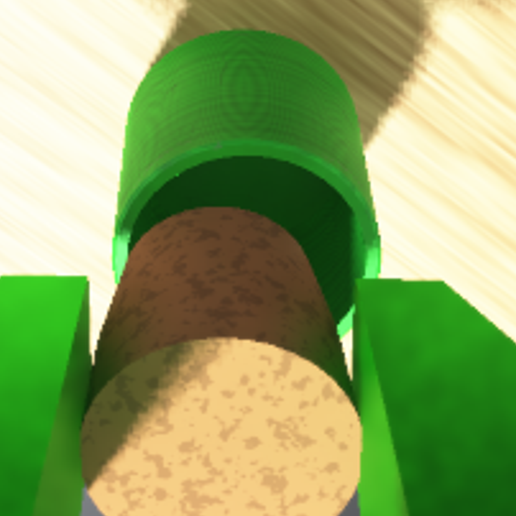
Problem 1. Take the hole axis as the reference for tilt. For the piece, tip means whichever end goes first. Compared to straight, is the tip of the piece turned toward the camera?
Yes
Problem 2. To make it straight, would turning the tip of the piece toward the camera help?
No
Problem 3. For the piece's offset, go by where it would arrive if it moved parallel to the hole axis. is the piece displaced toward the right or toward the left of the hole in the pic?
toward the left
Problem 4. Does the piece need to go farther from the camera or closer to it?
Closer to the camera, by 2 mm.
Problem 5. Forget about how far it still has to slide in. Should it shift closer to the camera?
Yes
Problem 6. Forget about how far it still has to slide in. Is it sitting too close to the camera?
No
